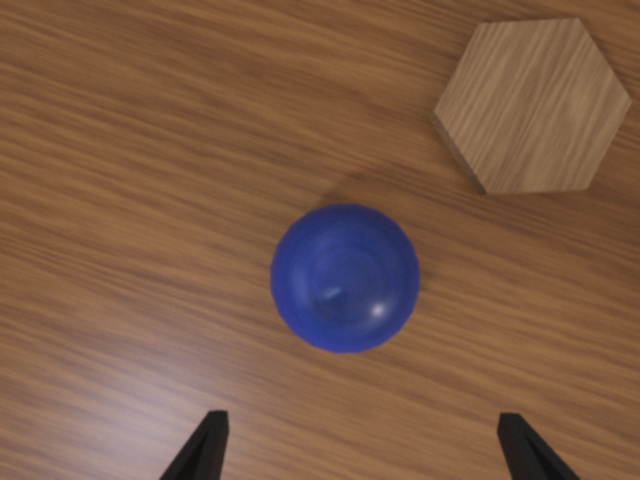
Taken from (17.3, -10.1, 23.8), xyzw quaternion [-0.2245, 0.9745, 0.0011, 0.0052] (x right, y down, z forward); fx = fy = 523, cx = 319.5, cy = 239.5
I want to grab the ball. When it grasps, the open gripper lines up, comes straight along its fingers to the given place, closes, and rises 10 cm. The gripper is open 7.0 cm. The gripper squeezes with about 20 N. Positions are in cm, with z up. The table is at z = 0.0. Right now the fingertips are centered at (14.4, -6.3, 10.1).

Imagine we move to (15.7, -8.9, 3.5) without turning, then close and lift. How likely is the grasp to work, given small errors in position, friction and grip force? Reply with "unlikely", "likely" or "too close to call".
likely

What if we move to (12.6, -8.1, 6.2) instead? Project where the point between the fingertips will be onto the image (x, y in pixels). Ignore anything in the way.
(426, 357)

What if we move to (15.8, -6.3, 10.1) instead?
(314, 397)

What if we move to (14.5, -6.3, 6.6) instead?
(351, 382)

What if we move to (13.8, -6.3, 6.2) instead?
(369, 387)

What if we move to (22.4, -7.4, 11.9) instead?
(73, 251)

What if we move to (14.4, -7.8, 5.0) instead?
(370, 335)
